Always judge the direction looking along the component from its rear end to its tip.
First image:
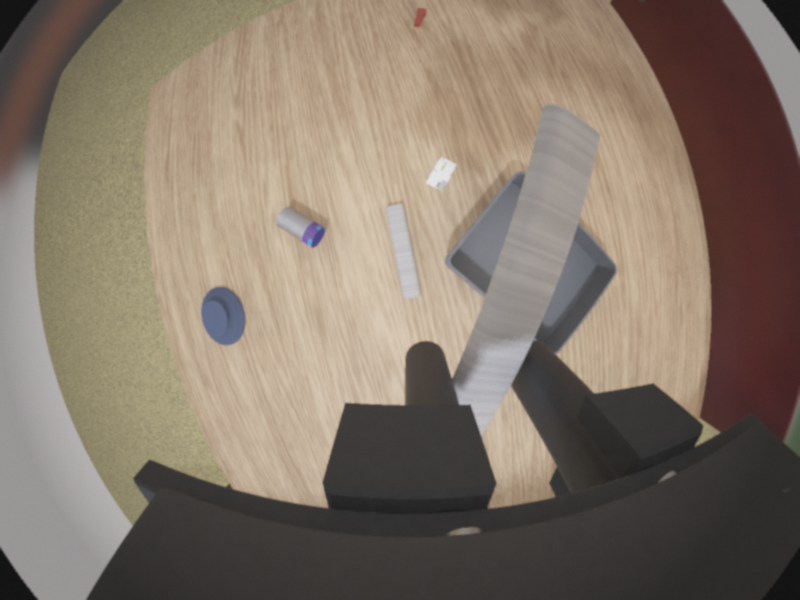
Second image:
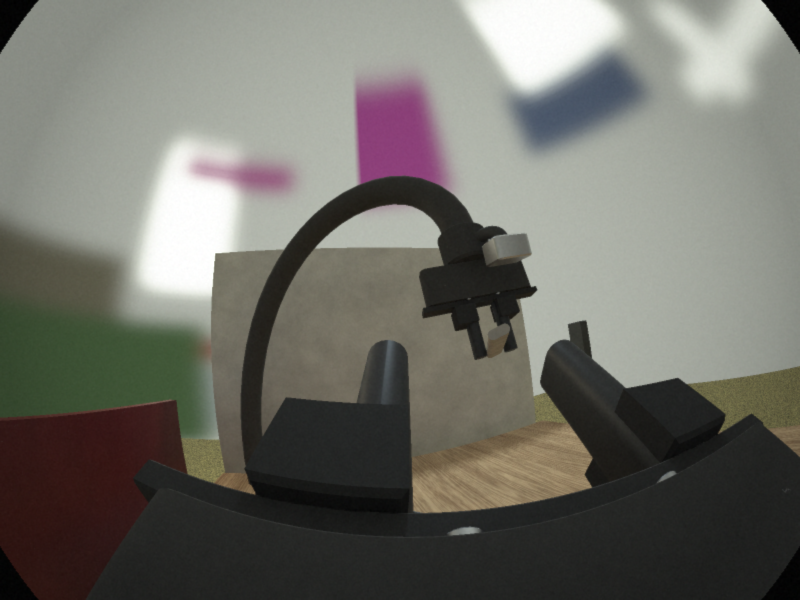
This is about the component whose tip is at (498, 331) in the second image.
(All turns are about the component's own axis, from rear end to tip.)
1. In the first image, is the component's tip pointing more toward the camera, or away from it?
away
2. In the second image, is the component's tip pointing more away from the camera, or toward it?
toward
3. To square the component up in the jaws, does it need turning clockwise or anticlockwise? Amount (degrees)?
10° anticlockwise
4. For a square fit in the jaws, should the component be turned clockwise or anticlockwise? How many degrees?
10° anticlockwise
